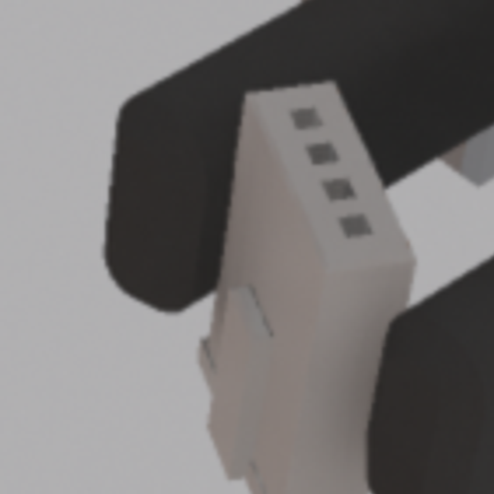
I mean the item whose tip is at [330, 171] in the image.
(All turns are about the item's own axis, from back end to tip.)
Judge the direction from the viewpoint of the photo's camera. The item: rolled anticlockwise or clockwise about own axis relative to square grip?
clockwise
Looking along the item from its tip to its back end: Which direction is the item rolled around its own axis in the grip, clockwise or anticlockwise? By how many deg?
26 degrees clockwise
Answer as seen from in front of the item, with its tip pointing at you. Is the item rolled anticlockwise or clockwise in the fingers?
clockwise
